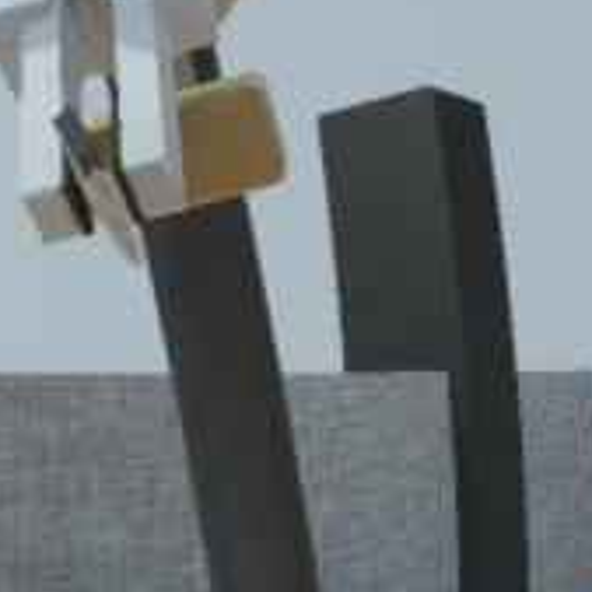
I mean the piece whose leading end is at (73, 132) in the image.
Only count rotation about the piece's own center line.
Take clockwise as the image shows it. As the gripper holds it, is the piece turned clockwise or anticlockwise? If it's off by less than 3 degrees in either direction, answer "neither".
anticlockwise
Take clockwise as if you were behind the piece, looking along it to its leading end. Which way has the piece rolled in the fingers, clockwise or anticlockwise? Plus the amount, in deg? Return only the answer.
clockwise, 19 degrees
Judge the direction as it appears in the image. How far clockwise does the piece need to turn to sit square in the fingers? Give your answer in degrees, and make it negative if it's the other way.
19
